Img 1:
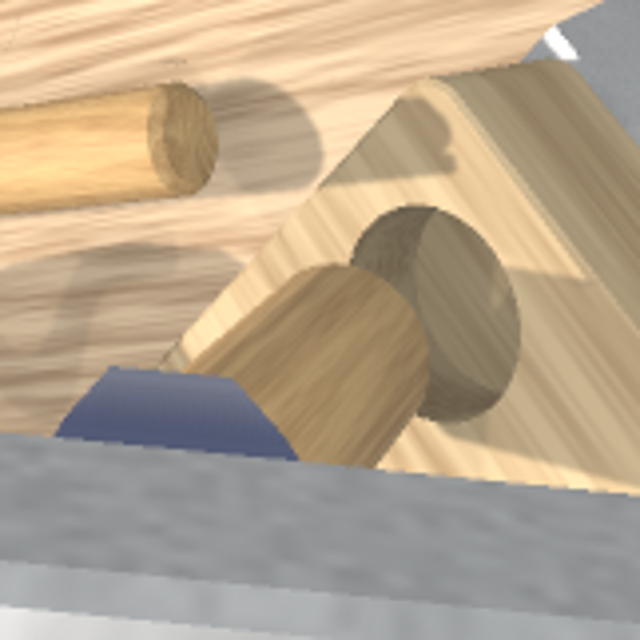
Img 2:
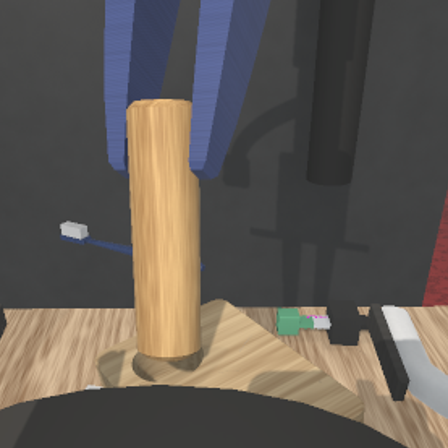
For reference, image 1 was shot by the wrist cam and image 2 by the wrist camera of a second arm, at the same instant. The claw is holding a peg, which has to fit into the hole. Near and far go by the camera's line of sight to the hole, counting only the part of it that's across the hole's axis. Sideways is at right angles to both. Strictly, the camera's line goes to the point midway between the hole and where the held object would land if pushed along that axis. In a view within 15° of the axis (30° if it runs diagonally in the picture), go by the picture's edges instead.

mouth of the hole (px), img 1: [429, 312]
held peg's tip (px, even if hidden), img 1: [348, 347]
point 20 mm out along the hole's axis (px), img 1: [319, 349]
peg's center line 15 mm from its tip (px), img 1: [306, 392]
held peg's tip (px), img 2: [169, 352]
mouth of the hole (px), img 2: [167, 358]
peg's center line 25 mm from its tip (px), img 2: [167, 271]
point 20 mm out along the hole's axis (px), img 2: [156, 306]
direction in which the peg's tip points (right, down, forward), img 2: [0.01, 0.96, 0.30]
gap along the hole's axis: 7.0 mm
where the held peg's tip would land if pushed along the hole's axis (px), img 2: [173, 370]
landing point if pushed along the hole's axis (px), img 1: [385, 335]
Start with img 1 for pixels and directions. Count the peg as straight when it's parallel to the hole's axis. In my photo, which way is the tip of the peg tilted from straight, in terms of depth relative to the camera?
Away from the camera
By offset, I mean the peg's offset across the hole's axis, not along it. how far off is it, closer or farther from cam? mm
farther, 6.9 mm
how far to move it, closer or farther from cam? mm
closer, 6.9 mm
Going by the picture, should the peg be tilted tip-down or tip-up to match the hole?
tip-down
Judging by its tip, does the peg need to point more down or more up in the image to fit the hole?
down
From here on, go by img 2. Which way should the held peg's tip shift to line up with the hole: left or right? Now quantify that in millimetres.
left, 0.9 mm
